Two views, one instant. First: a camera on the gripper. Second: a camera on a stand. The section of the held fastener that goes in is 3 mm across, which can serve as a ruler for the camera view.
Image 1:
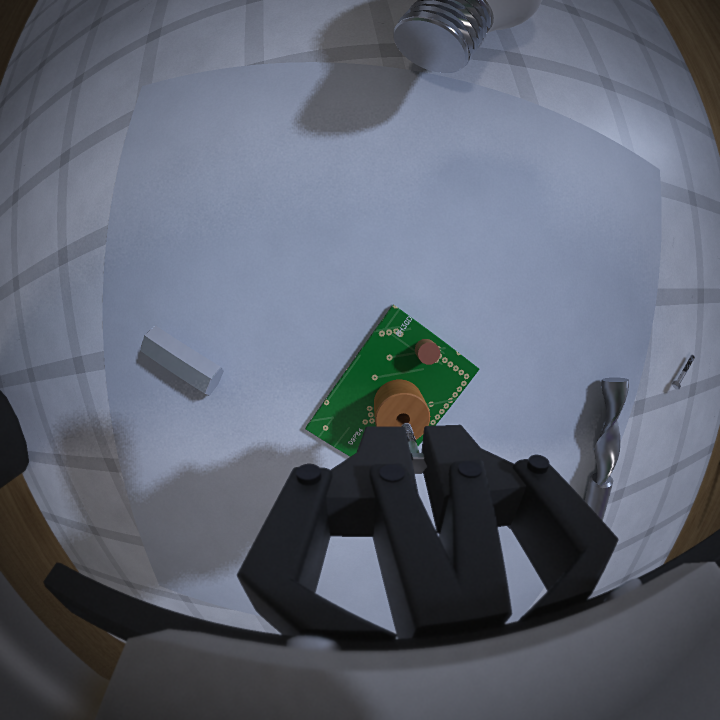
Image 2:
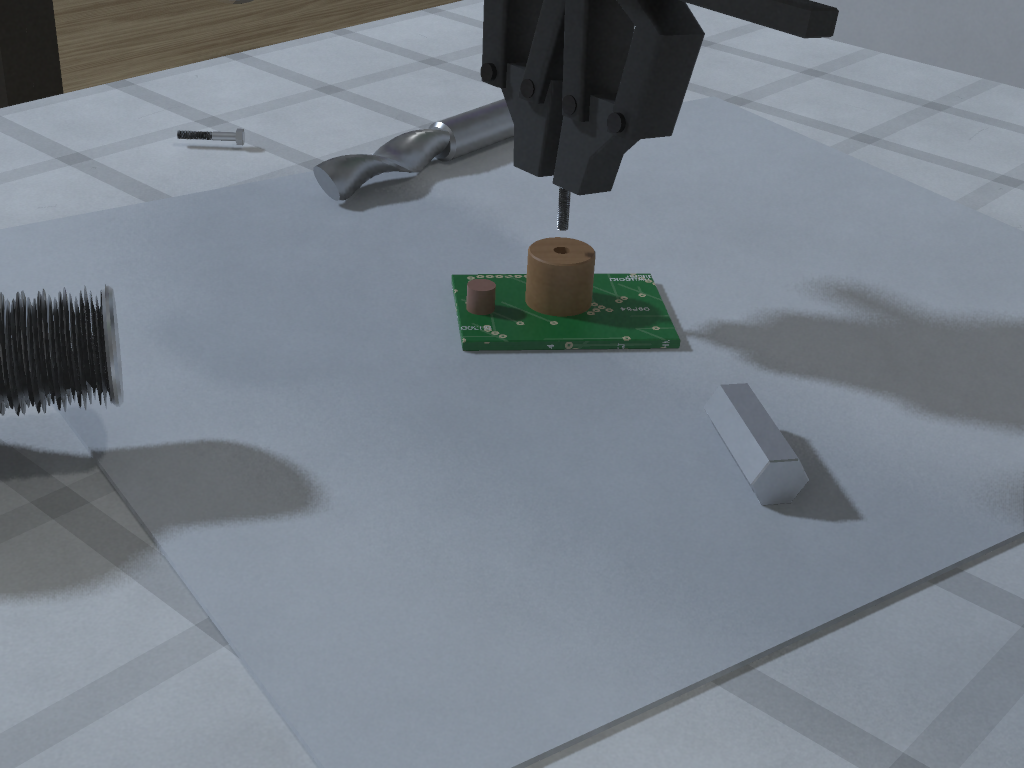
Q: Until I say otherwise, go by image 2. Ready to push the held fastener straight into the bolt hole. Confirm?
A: Yes. It's lined up and straight, so push it straight in.
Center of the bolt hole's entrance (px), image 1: (403, 419)
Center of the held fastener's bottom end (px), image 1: (406, 427)
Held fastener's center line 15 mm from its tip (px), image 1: (413, 452)
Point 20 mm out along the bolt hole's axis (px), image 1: (412, 451)
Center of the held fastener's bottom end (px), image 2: (562, 228)
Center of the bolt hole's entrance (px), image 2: (561, 250)
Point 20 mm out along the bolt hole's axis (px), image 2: (567, 176)
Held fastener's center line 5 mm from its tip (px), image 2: (563, 210)
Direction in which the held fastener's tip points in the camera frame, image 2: [-0.05, 0.87, 0.50]
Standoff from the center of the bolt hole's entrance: 6 mm
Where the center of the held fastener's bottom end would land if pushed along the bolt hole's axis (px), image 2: (560, 250)
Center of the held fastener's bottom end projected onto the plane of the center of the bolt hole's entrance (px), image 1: (403, 419)
